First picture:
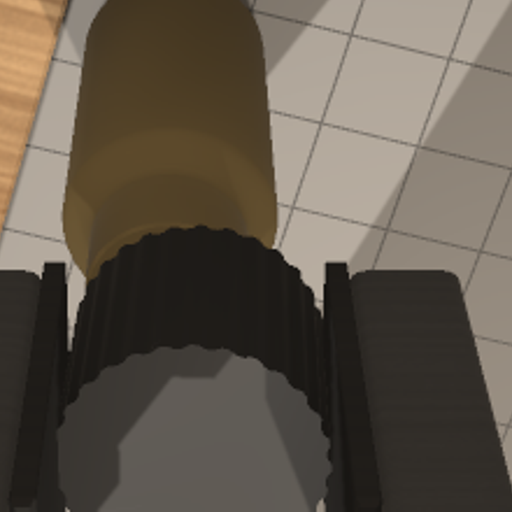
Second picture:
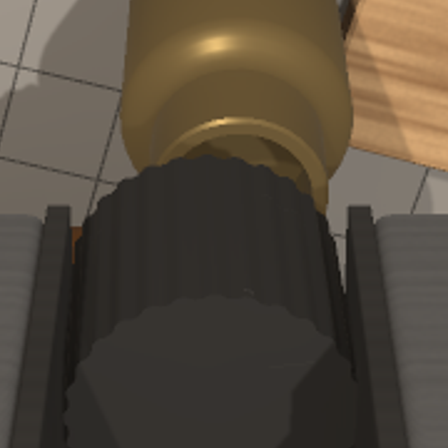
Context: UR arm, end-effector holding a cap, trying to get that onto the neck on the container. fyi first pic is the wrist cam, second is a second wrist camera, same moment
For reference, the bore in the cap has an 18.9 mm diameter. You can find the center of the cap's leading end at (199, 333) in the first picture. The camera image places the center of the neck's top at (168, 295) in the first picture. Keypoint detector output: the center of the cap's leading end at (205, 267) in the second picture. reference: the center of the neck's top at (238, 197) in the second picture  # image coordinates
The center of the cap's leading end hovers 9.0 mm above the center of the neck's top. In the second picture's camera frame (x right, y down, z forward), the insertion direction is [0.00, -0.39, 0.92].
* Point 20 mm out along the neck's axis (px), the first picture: (164, 418)
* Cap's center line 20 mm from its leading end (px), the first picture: (191, 462)
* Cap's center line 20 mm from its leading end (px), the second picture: (212, 415)
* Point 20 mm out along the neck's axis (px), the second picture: (242, 325)
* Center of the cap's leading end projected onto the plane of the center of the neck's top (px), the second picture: (205, 212)
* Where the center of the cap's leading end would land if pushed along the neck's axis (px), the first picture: (199, 281)
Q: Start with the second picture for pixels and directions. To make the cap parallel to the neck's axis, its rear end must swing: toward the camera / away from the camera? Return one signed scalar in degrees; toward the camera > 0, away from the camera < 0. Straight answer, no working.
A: 2
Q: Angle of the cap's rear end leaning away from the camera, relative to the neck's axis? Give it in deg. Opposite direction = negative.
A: 2
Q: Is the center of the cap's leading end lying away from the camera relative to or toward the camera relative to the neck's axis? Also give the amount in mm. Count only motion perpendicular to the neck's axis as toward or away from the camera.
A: Away, 2 mm
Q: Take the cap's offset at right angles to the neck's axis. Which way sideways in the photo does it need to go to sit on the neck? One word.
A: right
